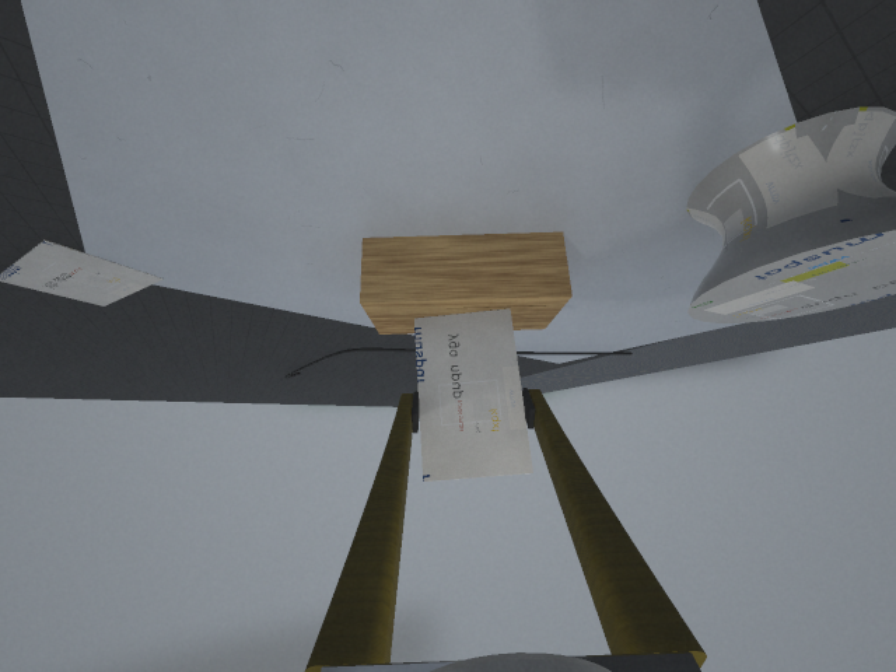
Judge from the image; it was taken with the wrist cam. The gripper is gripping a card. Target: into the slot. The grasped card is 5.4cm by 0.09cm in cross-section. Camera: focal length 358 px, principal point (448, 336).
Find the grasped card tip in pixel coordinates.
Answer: (461, 313)

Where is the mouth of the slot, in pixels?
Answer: (496, 307)

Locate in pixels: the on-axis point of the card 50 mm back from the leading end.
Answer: (470, 403)

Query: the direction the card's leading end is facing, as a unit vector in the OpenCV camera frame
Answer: [-0.08, -0.95, 0.29]

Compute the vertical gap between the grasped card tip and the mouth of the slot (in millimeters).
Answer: 1.4 mm

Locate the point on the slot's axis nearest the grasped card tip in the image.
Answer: (496, 309)

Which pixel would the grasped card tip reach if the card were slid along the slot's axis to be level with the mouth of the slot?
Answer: (461, 311)

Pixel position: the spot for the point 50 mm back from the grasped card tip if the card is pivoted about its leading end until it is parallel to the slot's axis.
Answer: (466, 403)

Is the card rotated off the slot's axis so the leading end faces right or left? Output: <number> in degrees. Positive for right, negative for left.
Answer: -3

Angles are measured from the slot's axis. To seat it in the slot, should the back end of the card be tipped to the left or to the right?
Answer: left

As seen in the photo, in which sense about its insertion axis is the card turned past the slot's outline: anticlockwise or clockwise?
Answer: anticlockwise

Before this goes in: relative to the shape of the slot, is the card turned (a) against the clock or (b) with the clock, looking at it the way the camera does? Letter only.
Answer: a

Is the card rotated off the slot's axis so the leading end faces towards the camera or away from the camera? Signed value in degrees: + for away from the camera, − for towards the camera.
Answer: 0

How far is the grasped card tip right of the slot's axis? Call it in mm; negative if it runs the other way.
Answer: -19.3

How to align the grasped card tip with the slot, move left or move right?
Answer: right

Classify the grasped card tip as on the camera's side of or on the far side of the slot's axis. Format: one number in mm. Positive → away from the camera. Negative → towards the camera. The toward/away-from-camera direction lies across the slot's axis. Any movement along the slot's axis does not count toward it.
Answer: 2.8

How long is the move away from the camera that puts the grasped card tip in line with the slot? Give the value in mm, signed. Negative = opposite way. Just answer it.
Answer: -2.8

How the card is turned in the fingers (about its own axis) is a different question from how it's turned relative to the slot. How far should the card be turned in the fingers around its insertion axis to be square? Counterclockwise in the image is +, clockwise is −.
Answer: -4°
